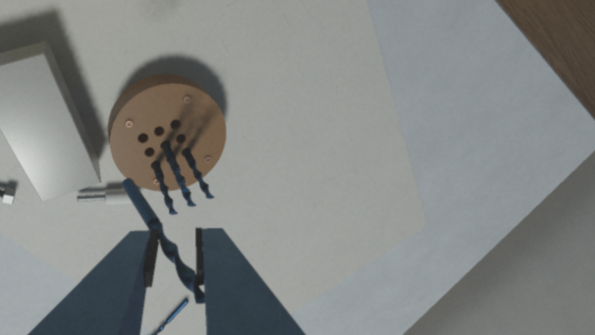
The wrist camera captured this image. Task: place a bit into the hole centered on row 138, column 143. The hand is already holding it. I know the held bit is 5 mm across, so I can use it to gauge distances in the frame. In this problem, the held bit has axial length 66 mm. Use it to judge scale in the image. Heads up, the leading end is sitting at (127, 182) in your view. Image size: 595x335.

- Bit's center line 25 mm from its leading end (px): (149, 216)
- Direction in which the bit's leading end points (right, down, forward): [-0.47, -0.48, 0.74]
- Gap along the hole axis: 69.2 mm
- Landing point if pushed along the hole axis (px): (112, 116)
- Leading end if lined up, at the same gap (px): (167, 206)
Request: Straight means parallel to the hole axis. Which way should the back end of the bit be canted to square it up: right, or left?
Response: It should be canted left.
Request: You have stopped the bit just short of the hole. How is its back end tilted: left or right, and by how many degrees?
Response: Right, 11°
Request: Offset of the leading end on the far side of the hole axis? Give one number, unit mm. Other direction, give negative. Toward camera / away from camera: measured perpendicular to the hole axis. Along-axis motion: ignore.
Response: -17.3
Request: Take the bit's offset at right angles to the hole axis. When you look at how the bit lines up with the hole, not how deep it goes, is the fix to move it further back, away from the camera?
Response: Yes
